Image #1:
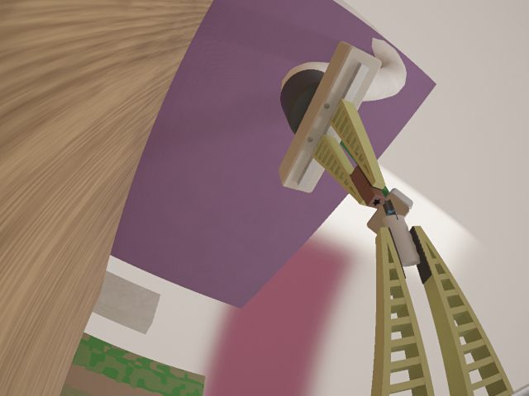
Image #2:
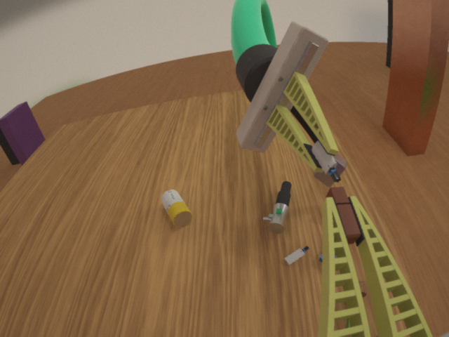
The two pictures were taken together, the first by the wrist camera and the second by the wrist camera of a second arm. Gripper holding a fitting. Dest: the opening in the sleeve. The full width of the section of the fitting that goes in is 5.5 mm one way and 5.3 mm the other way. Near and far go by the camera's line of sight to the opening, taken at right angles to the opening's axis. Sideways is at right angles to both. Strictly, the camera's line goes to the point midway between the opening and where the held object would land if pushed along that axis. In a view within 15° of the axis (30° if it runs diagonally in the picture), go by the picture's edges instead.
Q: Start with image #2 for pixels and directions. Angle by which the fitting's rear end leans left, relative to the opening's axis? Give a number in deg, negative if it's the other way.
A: +8
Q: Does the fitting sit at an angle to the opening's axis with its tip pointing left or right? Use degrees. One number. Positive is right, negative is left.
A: +8
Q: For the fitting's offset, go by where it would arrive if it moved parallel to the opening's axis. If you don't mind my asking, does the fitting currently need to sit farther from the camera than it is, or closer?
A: closer
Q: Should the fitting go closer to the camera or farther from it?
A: Closer
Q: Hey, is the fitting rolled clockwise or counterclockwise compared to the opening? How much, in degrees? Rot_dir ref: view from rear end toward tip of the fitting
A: Hard to tell from this view: probably between 9° clockwise and 30° counterclockwise. A closer look or another angle would help.
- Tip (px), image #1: (387, 202)
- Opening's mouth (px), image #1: (376, 202)
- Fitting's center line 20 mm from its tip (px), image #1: (398, 232)
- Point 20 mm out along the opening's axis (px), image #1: (389, 225)
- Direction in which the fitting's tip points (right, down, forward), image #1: [-0.01, -0.71, 0.70]
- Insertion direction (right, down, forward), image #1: [-0.09, -0.61, 0.78]
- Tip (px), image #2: (338, 180)
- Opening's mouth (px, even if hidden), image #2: (334, 191)
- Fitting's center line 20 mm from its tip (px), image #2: (326, 160)
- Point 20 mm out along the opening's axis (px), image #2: (325, 167)
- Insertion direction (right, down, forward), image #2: [0.00, 0.71, -0.71]
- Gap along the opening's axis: 18.2 mm
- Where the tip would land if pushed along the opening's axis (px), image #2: (346, 201)
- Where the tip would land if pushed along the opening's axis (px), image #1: (374, 182)
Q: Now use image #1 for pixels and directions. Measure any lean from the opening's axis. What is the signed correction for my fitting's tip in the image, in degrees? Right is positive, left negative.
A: -8°
